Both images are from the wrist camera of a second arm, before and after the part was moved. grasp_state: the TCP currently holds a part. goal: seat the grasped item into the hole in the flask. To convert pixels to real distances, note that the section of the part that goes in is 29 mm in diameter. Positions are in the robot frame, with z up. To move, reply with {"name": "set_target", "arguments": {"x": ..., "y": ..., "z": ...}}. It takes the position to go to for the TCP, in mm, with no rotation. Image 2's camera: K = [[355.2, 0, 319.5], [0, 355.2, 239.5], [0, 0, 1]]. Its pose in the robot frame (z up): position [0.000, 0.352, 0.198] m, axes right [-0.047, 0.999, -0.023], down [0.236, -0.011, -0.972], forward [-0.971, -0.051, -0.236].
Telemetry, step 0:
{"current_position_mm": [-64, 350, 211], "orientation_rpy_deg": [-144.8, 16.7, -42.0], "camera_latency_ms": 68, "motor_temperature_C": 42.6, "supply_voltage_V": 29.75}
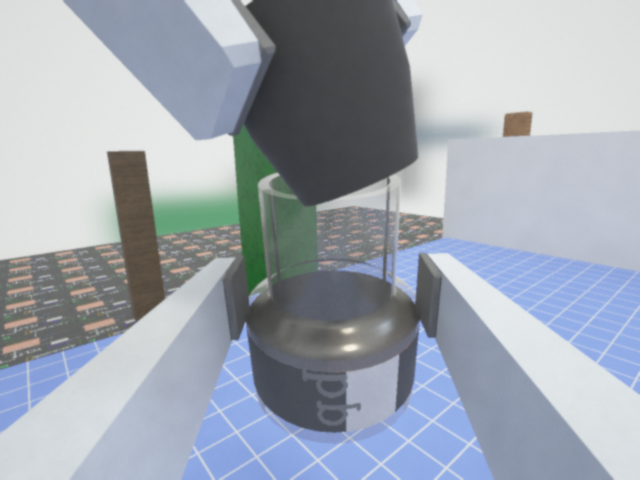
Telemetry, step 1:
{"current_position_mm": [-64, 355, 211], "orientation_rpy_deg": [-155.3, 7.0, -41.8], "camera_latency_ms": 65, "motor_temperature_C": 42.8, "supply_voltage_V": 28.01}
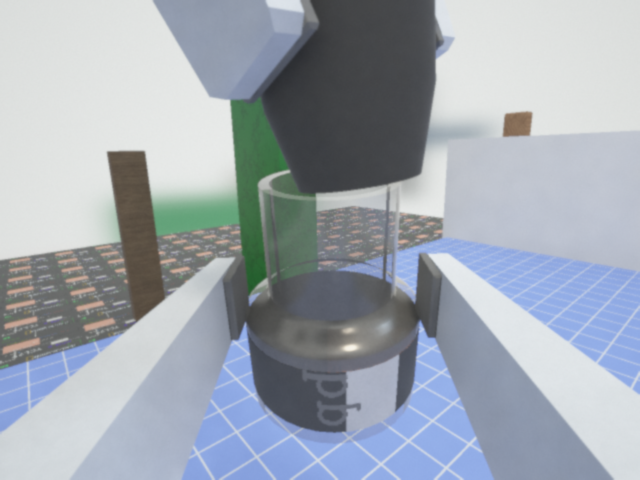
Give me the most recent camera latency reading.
65 ms
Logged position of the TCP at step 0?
[-64, 350, 211]
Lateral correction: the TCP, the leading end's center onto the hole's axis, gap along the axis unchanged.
{"name": "set_target", "arguments": {"x": -86, "y": 349, "z": 215}}
